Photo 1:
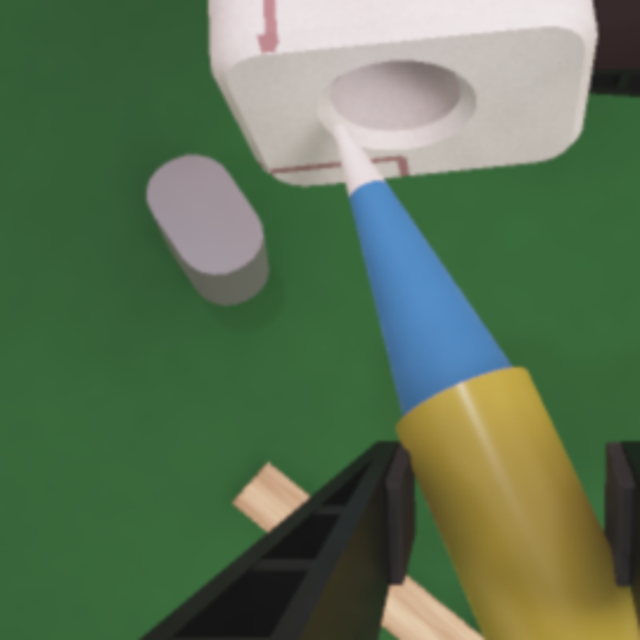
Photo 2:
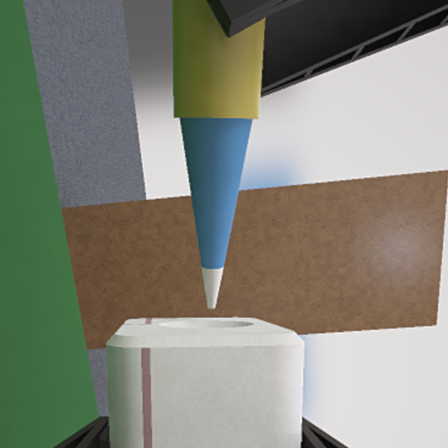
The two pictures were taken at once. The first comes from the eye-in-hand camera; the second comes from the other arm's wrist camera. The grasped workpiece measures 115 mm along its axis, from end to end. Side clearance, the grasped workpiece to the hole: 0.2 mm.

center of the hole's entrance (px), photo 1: (397, 108)
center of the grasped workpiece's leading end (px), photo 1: (339, 128)
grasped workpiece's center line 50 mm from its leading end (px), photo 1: (488, 458)
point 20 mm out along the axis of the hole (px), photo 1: (410, 238)
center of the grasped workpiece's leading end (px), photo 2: (211, 307)
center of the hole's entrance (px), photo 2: (206, 323)
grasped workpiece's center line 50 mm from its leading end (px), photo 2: (217, 74)
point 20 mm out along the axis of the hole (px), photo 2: (206, 236)
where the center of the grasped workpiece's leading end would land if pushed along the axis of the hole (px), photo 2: (211, 321)
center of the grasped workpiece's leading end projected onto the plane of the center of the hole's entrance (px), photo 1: (338, 106)

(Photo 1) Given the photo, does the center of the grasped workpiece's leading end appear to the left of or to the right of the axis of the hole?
left

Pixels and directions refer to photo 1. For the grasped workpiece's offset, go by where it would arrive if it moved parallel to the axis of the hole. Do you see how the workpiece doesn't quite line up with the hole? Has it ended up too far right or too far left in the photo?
It's ended up too far left.

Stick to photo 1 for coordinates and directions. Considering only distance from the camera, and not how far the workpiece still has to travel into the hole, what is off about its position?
It is too close to the camera

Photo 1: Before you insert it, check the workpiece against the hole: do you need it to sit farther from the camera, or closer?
Farther

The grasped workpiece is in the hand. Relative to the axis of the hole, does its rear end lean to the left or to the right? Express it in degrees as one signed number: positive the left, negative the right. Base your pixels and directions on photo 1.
-17

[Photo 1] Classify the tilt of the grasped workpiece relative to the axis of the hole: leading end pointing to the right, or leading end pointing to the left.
left
